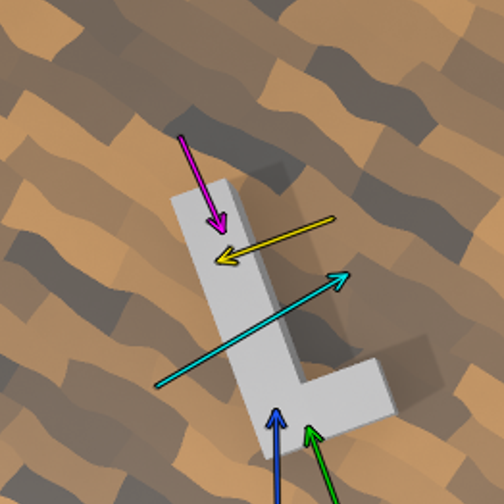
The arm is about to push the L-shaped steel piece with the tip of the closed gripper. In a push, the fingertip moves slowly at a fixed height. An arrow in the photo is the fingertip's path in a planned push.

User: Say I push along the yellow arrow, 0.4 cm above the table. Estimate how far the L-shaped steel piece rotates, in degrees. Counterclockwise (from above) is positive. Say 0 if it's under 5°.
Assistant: 22
